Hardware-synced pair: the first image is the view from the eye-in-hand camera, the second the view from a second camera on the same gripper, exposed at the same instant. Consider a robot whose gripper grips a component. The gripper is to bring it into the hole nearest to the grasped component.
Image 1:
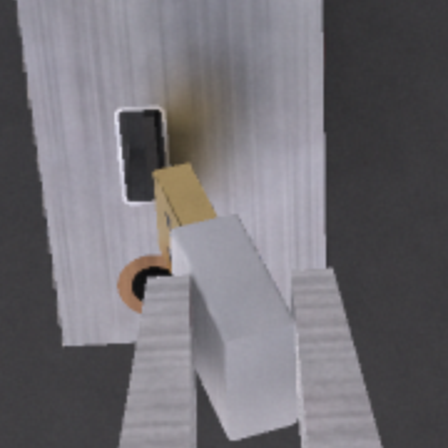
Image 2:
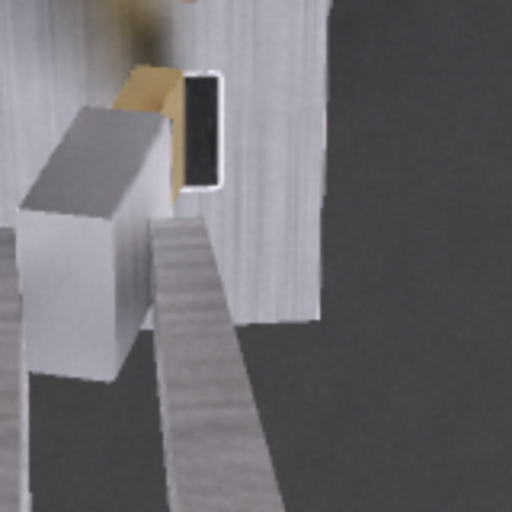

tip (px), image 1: x=173, y=205
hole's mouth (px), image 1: x=143, y=156
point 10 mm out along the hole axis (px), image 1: x=142, y=202
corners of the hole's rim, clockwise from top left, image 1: x=117, y=111, x=161, y=109, x=168, y=199, x=126, y=201
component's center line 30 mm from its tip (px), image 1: x=258, y=376
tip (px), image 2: x=160, y=125
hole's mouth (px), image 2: x=192, y=132
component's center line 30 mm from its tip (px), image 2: x=70, y=289
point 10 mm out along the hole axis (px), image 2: x=200, y=192
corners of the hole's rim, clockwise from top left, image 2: x=165, y=77, x=219, y=74, x=219, y=185, x=167, y=188
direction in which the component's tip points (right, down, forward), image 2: [0.25, -0.49, 0.83]
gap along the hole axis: 4.8 mm
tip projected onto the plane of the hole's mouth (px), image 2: x=157, y=97
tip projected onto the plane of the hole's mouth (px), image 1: x=173, y=184
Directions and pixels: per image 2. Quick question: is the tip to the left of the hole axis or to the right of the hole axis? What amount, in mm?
left, 2.9 mm
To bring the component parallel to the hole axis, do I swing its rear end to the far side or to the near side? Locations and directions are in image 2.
far side
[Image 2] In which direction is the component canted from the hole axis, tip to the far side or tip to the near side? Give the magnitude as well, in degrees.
far side, 8.3°
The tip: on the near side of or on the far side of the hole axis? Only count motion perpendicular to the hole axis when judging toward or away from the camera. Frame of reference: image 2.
near side
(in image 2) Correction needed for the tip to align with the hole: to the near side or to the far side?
far side
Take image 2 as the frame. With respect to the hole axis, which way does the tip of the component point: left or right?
right
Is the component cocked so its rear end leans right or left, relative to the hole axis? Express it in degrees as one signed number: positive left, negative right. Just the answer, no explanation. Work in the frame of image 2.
16.4
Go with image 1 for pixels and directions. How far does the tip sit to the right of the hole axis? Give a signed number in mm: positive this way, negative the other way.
3.7
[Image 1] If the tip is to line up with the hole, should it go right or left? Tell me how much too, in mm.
left, 3.7 mm
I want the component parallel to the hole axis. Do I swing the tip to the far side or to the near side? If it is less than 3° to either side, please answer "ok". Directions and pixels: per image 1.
far side
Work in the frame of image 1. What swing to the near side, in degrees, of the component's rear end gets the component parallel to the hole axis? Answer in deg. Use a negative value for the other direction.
5.2
